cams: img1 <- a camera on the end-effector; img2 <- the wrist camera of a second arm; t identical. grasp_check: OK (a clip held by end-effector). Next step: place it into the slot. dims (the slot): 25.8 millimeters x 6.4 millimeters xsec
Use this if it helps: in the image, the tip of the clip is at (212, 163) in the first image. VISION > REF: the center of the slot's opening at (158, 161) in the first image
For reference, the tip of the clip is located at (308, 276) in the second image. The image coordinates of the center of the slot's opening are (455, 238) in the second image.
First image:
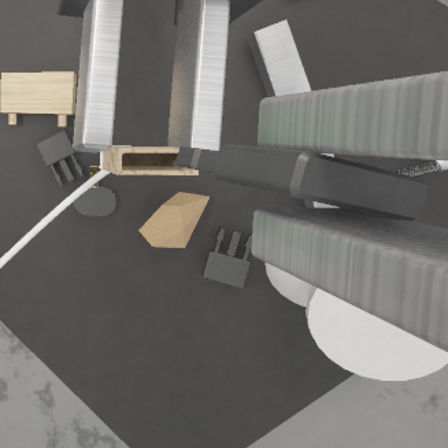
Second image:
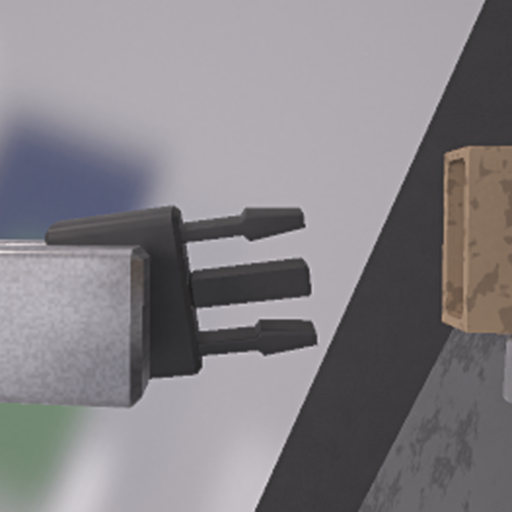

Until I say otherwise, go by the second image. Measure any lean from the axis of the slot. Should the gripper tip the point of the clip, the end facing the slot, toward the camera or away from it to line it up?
Away from it

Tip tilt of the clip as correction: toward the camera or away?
As correction, the tip should be tilted 2° away from the camera.
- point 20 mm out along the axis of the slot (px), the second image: (329, 237)

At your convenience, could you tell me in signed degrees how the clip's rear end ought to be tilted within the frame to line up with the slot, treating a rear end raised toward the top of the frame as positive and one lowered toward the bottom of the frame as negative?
+8°

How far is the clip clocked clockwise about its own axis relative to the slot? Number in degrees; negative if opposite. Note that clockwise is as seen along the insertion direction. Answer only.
12

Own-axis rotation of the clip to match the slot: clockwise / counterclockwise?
counterclockwise
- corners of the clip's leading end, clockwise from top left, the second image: (299, 206), (303, 213), (318, 346), (312, 332)
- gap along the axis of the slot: 23 mm

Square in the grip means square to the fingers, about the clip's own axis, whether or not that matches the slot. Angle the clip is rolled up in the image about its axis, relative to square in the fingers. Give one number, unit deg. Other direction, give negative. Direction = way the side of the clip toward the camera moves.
-12

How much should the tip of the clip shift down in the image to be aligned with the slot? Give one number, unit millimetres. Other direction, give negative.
-7

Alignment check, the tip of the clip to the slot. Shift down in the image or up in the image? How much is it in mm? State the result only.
7 mm up
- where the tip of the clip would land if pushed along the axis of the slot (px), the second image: (457, 278)
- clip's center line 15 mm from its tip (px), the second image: (218, 286)
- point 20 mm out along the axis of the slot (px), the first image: (184, 166)
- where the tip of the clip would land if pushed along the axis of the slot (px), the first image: (176, 158)
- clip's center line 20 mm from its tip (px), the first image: (267, 172)
